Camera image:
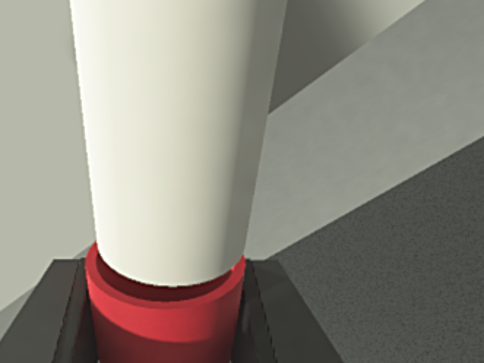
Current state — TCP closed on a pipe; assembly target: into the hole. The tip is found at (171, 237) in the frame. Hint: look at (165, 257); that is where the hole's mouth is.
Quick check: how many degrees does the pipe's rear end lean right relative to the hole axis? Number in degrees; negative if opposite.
+1

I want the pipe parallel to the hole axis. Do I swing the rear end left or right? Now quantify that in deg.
Left, 1°

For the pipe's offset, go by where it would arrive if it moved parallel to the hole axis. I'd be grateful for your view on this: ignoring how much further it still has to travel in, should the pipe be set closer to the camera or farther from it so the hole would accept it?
farther

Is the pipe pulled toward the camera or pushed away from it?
pulled

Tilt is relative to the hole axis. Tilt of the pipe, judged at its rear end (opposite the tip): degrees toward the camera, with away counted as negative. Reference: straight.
3°

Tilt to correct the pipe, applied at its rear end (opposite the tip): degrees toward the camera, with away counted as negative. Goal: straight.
-3°
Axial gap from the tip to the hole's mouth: 5.2 mm
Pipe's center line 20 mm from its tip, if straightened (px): (174, 70)
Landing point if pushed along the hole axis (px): (170, 269)
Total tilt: 3°
